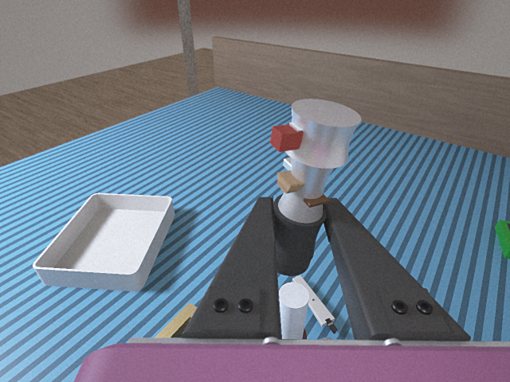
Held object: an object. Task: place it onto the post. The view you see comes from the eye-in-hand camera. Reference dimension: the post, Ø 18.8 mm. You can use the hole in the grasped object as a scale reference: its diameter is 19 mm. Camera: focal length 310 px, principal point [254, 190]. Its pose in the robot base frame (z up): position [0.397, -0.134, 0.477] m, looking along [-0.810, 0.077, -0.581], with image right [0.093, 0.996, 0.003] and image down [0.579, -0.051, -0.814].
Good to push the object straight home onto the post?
No. Tilt the object's tail end 7 degrees to the left, pivoting on its bottom. Shift the object 6.2 mm to the right and 1.4 mm toward the viewer. Then slide it straight on.
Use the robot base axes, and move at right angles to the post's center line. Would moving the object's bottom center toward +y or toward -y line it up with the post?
+y
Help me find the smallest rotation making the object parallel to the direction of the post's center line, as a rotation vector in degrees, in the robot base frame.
[7, -1, 0]
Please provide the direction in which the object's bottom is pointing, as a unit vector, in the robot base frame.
[-0.02, -0.12, -0.99]
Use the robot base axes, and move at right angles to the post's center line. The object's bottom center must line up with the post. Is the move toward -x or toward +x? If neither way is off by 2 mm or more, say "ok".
+x
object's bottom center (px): [287, 258]
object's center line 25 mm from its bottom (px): [295, 225]
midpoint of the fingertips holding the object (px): [296, 202]
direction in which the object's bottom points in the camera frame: [-0.12, 0.80, 0.58]
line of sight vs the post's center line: 37 degrees
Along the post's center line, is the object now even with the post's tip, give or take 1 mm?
no
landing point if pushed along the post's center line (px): [284, 291]
